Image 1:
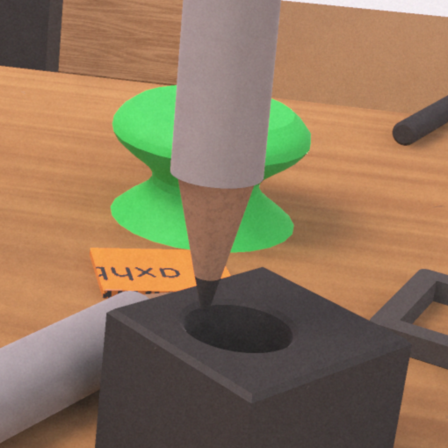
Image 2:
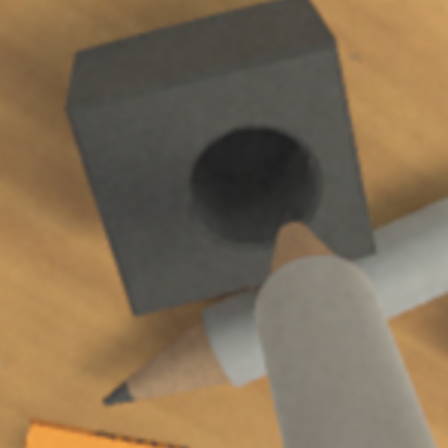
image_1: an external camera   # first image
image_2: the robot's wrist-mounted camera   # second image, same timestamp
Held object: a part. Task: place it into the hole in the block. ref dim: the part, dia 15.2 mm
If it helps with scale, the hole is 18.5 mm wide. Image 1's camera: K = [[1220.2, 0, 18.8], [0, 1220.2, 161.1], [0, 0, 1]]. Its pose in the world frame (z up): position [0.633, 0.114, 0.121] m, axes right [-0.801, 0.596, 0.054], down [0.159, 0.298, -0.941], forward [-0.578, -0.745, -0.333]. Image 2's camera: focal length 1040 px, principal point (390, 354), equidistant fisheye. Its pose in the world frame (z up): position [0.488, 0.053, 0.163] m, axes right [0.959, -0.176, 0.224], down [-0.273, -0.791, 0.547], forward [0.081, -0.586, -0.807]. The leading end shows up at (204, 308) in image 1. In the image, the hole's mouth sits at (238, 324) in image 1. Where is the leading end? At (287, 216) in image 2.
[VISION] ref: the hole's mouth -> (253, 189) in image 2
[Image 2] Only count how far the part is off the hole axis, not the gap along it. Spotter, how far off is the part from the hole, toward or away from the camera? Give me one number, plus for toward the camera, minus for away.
-4.7 mm
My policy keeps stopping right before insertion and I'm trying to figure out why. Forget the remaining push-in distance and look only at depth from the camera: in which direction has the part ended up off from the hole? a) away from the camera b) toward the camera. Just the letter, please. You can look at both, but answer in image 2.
a
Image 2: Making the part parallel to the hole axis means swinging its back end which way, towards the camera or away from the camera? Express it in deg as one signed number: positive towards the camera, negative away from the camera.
+2.4
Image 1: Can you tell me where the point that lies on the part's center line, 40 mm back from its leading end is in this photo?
(224, 79)
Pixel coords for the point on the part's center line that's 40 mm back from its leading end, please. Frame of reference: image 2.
(339, 386)
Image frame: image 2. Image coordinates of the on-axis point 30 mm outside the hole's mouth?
(282, 294)
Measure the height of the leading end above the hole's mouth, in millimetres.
2.0 mm
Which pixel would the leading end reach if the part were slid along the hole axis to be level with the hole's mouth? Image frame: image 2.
(285, 210)
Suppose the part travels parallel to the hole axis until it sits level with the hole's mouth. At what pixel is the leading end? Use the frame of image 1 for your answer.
(203, 318)
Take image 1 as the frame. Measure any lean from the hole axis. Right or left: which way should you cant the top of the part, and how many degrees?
Right, 1.5 degrees
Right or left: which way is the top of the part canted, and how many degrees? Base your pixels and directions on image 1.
Left, 1.5 degrees
